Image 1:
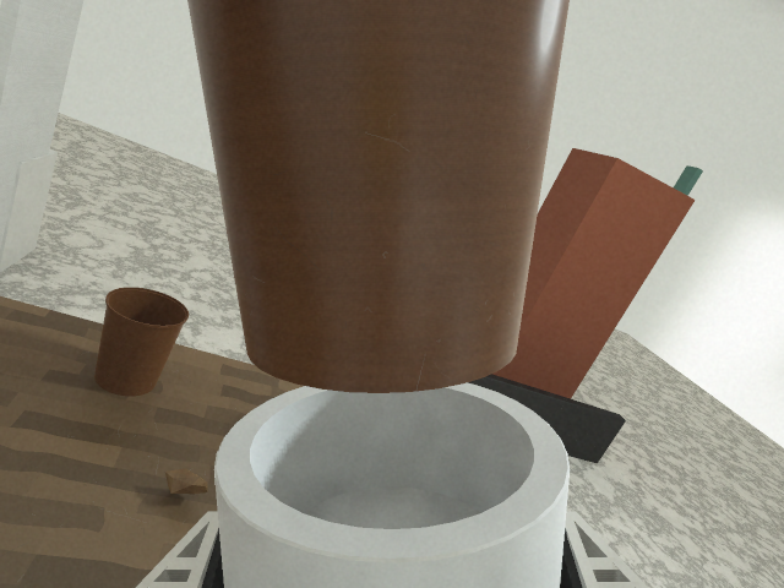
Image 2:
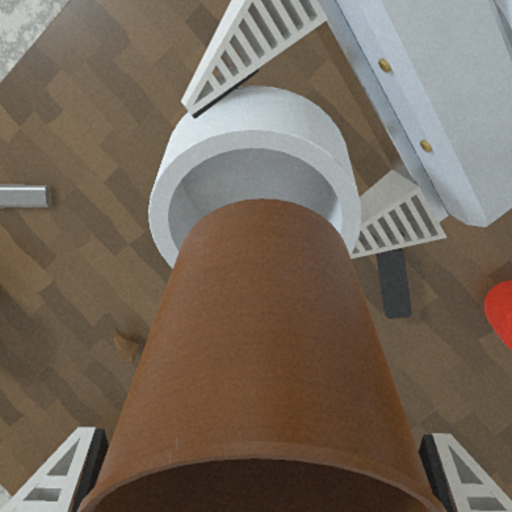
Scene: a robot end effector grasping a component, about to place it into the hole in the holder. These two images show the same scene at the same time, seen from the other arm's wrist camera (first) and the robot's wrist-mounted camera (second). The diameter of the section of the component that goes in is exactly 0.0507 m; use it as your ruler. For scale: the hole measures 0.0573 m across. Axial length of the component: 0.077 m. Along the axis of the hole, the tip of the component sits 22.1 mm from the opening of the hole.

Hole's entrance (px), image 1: (392, 436)
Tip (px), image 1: (382, 338)
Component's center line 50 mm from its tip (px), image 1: (380, 60)
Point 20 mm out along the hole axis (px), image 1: (392, 344)
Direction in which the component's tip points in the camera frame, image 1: [0.00, 0.97, 0.22]
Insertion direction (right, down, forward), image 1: [0.00, 0.98, 0.22]
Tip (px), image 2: (263, 269)
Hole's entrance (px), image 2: (254, 224)
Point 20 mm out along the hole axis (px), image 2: (253, 264)
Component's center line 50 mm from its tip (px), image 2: (262, 422)
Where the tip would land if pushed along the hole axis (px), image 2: (264, 225)
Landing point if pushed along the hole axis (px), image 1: (382, 442)
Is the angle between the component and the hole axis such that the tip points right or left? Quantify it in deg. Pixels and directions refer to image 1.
0°
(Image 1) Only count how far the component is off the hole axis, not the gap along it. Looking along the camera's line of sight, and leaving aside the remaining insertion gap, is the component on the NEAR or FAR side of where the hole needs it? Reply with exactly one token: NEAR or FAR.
NEAR
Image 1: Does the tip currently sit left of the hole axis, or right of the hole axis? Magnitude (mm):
Left, 2 mm
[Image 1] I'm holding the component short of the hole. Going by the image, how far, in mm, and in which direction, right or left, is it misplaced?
2 mm, left
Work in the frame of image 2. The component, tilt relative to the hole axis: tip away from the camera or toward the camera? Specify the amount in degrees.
0°
